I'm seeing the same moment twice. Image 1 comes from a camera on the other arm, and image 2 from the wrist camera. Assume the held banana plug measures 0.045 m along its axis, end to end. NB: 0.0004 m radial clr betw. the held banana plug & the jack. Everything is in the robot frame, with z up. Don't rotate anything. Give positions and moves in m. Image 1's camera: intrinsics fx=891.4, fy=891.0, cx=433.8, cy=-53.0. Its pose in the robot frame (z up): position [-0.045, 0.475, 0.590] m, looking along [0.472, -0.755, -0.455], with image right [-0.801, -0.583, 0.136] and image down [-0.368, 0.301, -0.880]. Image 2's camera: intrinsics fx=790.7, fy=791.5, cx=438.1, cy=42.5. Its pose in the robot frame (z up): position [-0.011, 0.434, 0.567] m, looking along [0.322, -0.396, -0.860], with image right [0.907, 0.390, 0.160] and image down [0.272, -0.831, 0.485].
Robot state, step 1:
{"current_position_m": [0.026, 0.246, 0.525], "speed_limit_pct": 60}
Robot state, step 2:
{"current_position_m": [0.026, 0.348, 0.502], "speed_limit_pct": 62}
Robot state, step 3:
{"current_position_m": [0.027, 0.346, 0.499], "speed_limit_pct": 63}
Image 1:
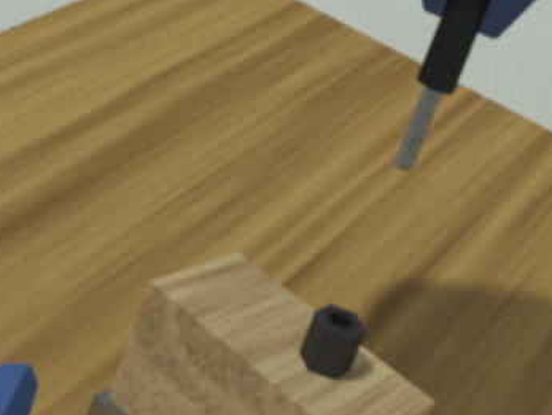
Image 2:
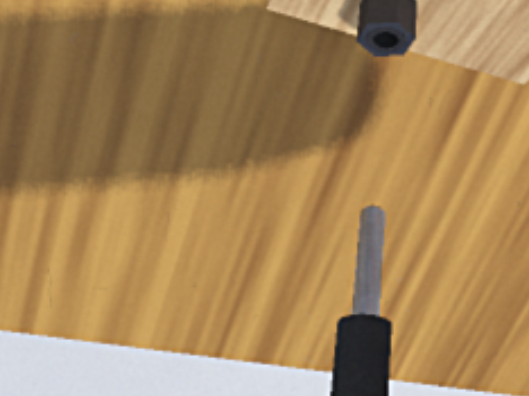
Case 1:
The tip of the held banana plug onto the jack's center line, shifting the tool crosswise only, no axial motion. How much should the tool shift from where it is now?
[0.000, 0.000, 0.000]
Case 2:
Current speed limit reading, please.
63%
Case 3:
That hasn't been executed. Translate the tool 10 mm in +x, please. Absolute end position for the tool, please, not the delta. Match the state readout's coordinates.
[0.037, 0.346, 0.499]
